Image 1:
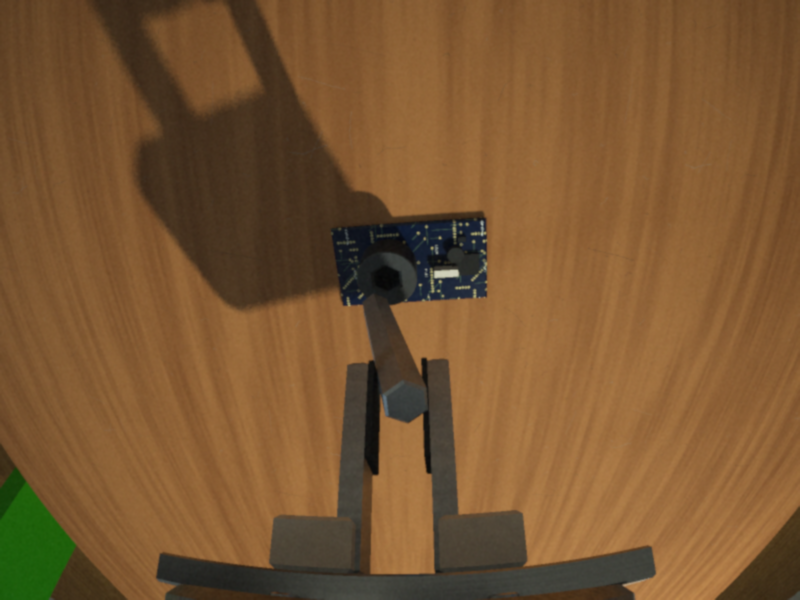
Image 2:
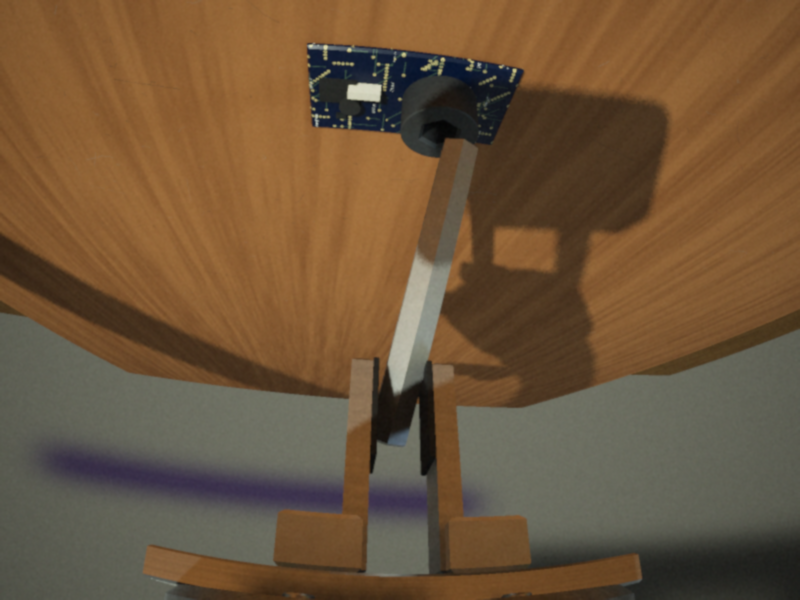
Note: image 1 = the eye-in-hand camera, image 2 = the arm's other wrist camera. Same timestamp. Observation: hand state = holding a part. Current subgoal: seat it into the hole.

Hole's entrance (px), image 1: (386, 279)
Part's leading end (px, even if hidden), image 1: (375, 306)
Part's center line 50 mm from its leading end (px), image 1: (391, 357)
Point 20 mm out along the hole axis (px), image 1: (383, 306)
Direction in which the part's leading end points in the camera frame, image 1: [-0.13, -0.24, 0.96]
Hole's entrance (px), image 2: (439, 134)
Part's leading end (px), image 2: (460, 145)
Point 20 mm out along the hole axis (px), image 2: (440, 193)
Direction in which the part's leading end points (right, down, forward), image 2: [0.25, -0.96, 0.13]
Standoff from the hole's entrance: 9 mm
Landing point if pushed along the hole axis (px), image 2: (459, 122)
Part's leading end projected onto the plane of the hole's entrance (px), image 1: (377, 295)
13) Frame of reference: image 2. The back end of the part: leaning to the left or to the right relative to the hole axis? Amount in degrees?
Left, 13°
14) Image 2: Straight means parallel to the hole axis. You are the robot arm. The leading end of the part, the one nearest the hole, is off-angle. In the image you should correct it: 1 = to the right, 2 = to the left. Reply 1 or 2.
2
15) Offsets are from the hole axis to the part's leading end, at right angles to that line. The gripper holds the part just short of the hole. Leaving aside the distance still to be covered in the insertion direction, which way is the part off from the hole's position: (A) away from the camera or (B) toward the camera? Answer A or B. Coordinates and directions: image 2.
B
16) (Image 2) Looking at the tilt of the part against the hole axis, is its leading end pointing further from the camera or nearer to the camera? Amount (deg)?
Nearer, 11°
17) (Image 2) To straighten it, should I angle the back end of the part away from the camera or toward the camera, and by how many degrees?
Toward the camera, 11 degrees
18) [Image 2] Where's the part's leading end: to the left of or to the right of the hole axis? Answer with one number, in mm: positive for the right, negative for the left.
+5
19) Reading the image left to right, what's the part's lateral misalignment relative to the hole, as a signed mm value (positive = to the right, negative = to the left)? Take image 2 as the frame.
+5 mm
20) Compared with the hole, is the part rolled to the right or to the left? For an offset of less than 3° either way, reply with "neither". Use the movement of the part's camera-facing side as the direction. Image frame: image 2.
neither
